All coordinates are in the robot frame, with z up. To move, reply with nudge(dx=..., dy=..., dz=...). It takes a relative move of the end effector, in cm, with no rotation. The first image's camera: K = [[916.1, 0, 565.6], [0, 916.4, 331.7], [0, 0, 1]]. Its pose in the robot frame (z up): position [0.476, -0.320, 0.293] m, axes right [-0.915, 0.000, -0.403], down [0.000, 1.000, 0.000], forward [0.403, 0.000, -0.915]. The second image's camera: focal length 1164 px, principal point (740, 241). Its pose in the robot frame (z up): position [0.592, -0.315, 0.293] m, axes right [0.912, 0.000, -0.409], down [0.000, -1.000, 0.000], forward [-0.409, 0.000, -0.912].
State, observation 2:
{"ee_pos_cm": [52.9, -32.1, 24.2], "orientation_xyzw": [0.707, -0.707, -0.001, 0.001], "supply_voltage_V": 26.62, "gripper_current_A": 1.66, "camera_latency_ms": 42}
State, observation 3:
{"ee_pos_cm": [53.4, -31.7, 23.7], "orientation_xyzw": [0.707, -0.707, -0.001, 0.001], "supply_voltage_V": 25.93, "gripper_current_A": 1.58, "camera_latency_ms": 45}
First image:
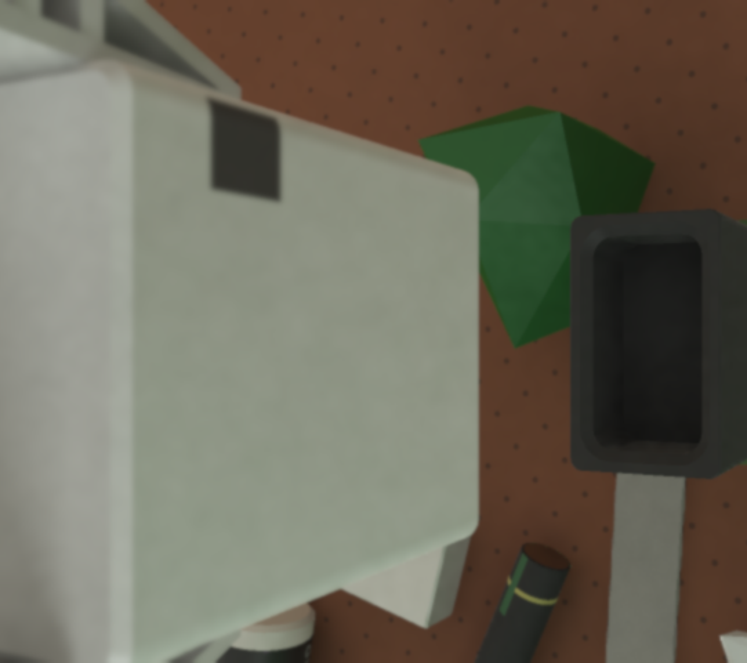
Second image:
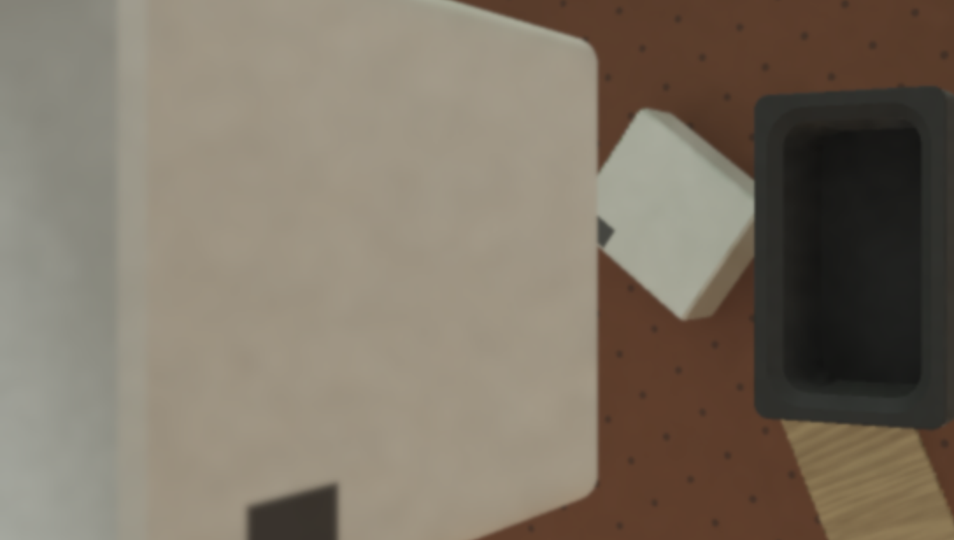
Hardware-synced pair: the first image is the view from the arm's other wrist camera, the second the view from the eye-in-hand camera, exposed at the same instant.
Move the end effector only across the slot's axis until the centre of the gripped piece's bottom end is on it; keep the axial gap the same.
nudge(dx=0.2, dy=0.0, dz=0.0)
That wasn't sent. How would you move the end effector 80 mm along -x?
nudge(dx=-8.0, dy=0.0, dz=0.0)
